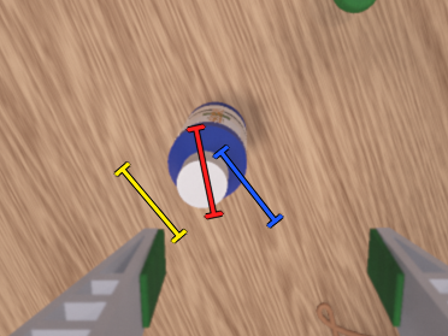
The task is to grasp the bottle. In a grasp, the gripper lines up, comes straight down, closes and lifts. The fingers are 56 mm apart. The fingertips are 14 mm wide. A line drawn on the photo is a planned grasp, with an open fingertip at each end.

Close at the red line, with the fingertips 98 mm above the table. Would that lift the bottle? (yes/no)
yes
